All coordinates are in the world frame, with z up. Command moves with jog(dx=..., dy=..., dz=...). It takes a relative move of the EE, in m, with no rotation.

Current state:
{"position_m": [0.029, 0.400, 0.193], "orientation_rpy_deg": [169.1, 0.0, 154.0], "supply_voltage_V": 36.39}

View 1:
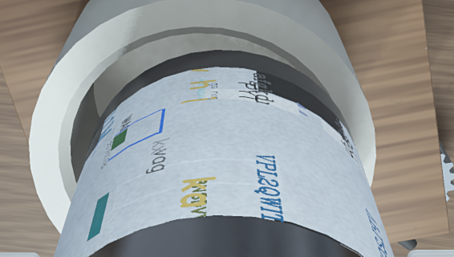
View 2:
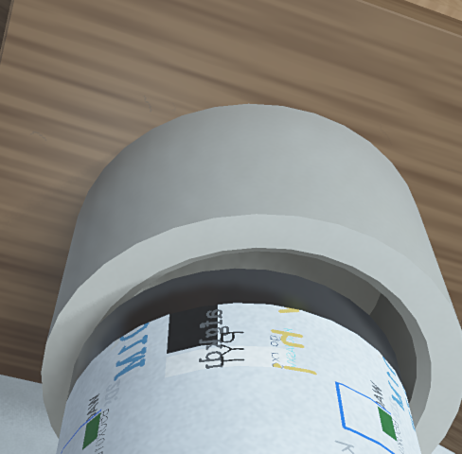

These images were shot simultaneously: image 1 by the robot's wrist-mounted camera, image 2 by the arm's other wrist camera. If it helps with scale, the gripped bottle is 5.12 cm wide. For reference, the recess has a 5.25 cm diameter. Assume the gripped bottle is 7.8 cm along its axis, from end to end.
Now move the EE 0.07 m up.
jog(dx=0.000, dy=0.000, dz=0.070)
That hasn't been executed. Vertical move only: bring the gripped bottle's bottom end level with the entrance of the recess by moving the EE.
jog(dx=0.000, dy=0.000, dz=-0.002)
